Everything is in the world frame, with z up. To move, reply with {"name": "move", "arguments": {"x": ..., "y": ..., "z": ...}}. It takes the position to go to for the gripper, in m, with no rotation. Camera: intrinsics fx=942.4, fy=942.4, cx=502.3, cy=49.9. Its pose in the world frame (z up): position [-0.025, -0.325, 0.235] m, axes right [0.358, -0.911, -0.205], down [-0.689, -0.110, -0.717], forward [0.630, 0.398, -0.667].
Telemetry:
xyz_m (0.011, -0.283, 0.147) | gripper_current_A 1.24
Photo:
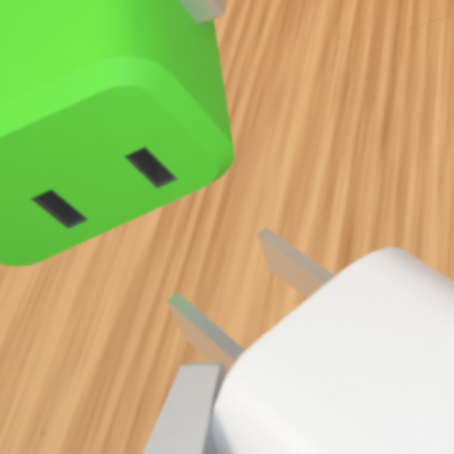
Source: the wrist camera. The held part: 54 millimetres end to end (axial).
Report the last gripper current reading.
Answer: 1.24 A

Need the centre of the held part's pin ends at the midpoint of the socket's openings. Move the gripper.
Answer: {"name": "move", "arguments": {"x": 0.016, "y": -0.264, "z": 0.153}}
